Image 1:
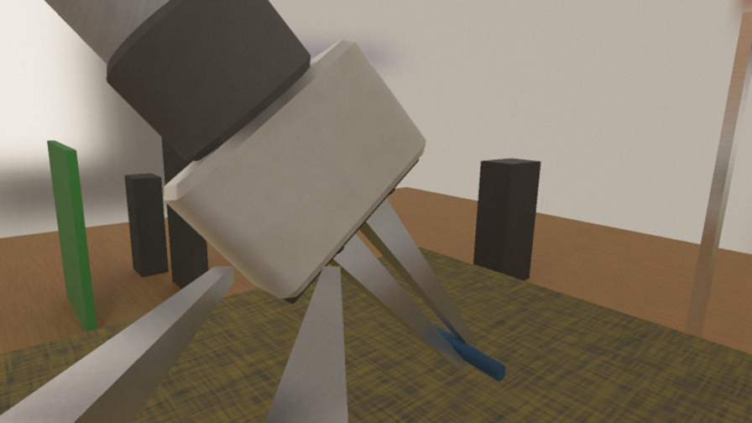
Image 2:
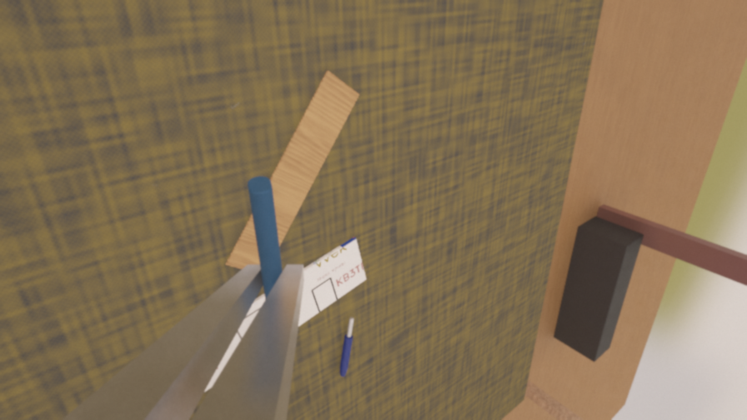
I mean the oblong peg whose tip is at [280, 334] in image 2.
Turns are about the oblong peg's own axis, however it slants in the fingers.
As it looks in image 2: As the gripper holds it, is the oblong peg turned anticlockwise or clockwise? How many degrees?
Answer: anticlockwise, 18°
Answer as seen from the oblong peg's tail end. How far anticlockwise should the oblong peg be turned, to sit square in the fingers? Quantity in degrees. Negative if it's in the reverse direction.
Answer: -18
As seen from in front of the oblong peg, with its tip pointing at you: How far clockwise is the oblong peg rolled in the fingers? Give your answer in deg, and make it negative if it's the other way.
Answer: 18
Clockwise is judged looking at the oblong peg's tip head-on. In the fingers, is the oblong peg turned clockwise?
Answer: yes
